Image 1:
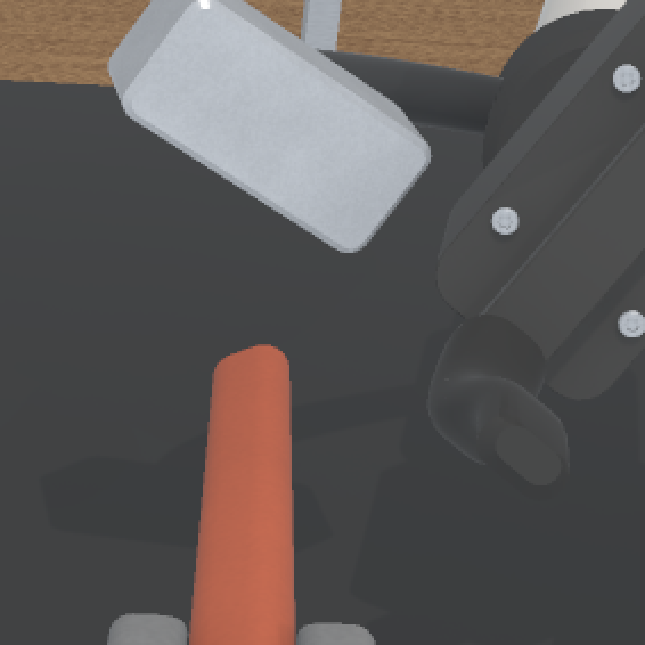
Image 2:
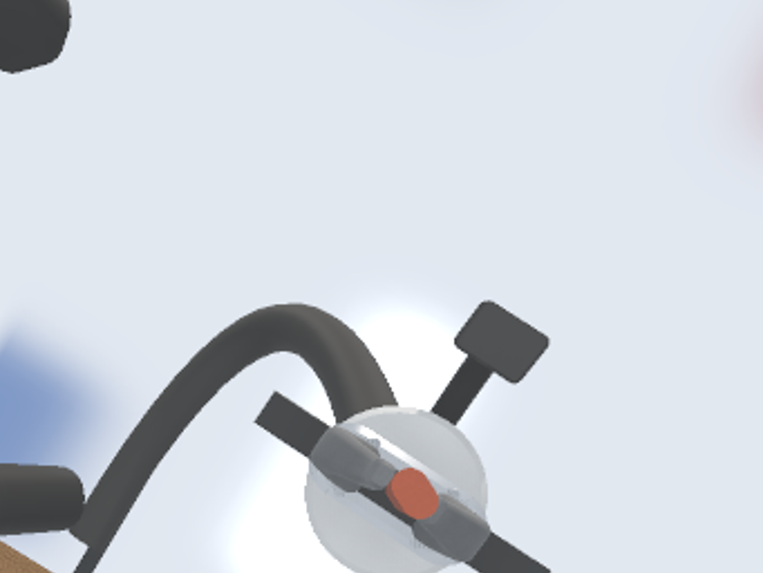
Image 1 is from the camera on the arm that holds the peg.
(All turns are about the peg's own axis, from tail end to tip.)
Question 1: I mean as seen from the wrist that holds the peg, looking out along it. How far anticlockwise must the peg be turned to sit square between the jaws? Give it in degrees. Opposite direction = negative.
-23
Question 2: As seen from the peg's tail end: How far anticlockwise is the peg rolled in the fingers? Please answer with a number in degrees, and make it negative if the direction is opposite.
23
